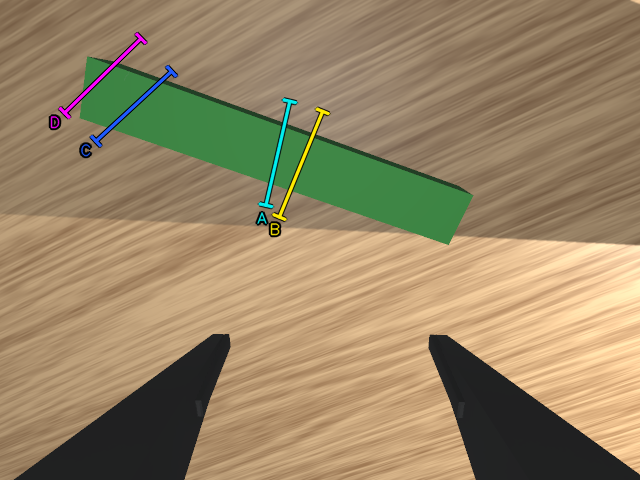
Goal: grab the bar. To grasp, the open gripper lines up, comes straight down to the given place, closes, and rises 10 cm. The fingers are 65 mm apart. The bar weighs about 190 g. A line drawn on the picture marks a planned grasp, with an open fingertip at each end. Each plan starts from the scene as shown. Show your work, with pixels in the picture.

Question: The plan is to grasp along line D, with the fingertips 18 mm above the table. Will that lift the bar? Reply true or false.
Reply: Open fingertips: [64, 112] and [140, 38]
Way in: clear.
The fingers overlap it by 10 mm from their tips.
They meet a corner or a slope.
That's too steep for friction to hold.
Answer: false

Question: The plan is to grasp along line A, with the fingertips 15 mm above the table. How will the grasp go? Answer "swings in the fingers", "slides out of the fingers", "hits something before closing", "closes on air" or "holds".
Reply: Open fingertips: [265, 205] and [289, 101]
Way in: clear.
The fingers overlap it by 12 mm from their tips.
Width at the pads: 33 mm
Once gripped, the pads press on it head-on.
Weight: about 190 g
Center of mass: [283, 154], 4 mm horizontally from the middle of where it's gripped
The pads can hold that.
Answer: holds
